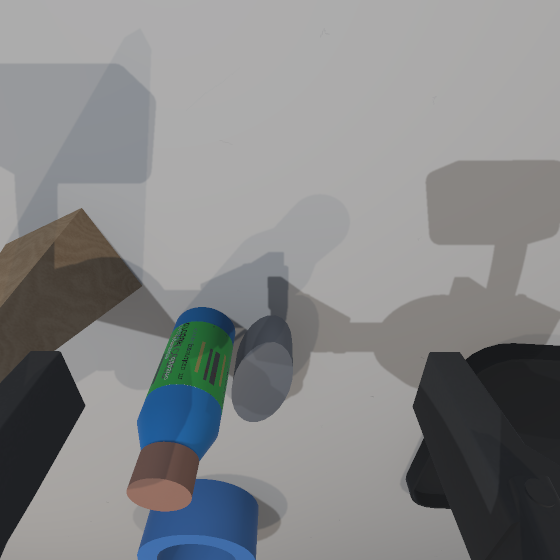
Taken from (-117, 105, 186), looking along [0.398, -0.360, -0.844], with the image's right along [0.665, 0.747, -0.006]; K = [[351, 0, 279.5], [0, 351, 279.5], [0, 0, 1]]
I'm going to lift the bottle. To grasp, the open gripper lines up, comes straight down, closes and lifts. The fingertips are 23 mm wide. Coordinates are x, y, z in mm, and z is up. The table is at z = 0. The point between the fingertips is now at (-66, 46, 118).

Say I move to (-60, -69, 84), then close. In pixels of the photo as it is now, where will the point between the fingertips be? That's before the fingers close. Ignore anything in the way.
(93, 439)

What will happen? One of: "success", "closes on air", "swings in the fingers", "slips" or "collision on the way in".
collision on the way in
